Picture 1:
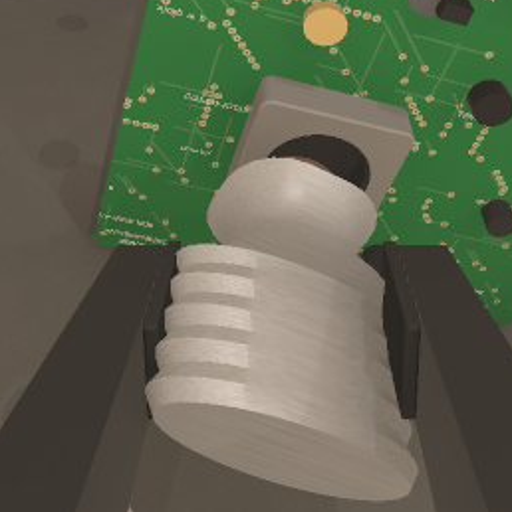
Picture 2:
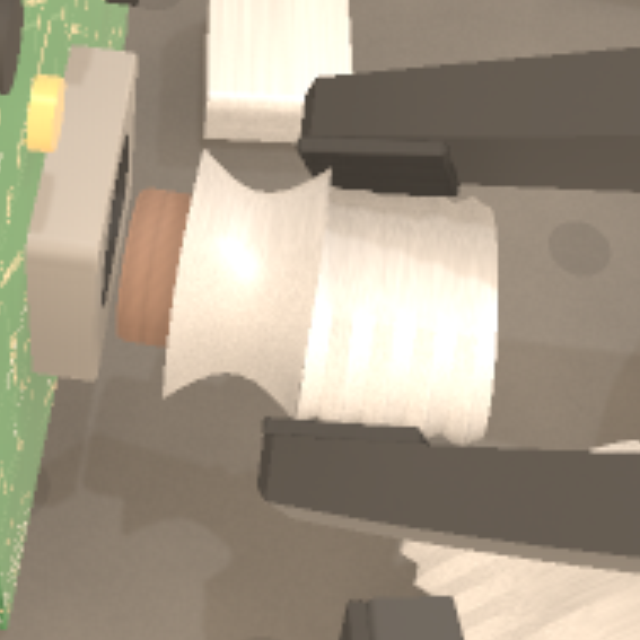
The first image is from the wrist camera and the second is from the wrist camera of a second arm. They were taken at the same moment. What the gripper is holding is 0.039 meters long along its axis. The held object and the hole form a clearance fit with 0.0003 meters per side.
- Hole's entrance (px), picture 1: (315, 176)
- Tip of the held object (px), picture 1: (292, 191)
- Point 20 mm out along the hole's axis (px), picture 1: (323, 281)
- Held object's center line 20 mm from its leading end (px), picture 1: (290, 299)
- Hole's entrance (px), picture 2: (116, 220)
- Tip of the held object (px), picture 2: (130, 263)
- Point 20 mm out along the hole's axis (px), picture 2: (300, 245)
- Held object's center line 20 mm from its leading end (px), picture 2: (313, 292)
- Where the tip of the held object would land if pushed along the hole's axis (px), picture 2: (110, 261)
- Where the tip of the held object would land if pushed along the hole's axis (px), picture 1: (291, 182)
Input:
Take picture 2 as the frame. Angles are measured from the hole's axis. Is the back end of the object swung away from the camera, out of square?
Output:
No
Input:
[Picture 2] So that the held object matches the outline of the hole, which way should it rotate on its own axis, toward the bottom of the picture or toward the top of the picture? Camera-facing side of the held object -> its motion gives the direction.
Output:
Down
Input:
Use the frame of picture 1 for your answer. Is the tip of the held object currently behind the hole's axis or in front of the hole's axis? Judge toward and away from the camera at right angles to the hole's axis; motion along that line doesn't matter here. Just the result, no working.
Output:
Behind
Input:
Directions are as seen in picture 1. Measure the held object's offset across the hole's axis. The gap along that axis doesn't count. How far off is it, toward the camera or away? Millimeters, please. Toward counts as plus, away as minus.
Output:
-1.3 mm
